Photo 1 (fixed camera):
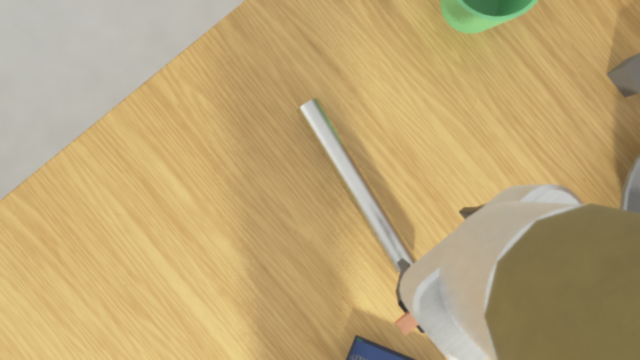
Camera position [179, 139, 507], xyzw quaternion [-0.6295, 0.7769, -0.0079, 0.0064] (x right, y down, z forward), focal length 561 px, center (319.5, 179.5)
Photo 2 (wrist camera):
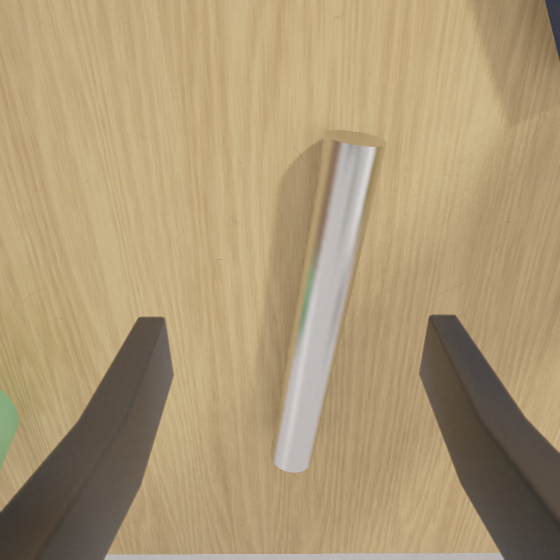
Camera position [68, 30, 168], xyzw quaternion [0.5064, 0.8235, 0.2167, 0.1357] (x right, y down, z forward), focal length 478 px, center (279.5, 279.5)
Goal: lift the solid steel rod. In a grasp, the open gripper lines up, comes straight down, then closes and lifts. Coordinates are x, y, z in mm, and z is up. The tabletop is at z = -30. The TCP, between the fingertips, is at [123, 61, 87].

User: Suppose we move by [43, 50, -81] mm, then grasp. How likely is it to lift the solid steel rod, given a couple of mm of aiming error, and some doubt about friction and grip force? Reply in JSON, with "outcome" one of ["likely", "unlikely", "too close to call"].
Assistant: {"outcome": "unlikely"}
